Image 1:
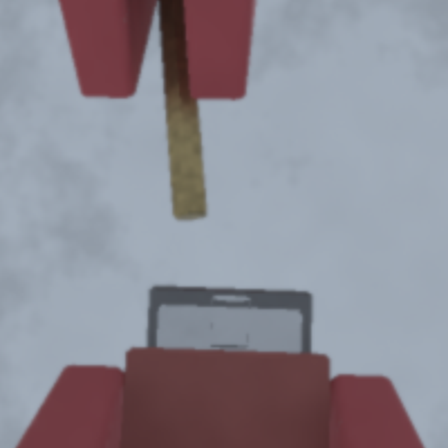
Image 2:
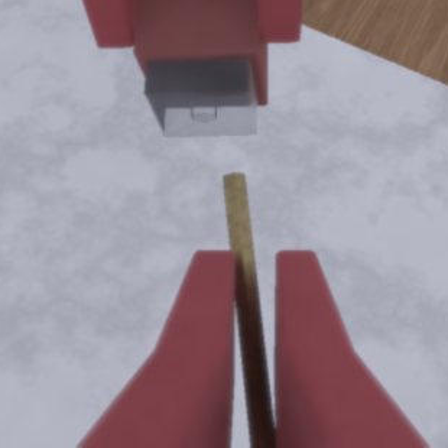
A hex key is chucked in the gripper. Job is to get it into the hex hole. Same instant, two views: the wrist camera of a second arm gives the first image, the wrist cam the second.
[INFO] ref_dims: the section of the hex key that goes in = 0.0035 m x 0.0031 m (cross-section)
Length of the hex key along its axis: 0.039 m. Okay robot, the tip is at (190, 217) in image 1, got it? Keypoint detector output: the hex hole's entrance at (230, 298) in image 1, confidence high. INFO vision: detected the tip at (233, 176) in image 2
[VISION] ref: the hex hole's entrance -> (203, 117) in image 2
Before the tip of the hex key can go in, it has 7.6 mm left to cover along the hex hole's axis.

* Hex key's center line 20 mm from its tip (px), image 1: (175, 14)
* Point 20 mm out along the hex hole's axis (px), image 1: (239, 83)
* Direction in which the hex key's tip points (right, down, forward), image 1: [0.09, 0.96, -0.26]
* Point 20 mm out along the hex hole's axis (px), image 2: (197, 264)
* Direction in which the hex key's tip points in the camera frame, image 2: [-0.13, -0.89, 0.44]
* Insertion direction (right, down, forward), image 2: [0.00, -0.89, 0.45]
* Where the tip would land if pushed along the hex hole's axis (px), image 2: (234, 123)
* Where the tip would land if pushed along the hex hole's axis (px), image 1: (186, 300)
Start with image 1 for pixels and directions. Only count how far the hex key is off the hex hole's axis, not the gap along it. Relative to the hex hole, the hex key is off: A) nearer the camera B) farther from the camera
B
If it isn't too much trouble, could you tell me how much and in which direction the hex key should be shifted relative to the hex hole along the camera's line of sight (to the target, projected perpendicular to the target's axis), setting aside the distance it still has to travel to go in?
2 mm toward the camera
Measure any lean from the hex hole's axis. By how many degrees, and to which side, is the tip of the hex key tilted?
7° to the right
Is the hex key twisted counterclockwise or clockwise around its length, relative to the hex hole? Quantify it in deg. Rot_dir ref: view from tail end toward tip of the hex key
Hard to tell from this view: probably between 29° clockwise and 1° clockwise. A closer look or another angle would help.
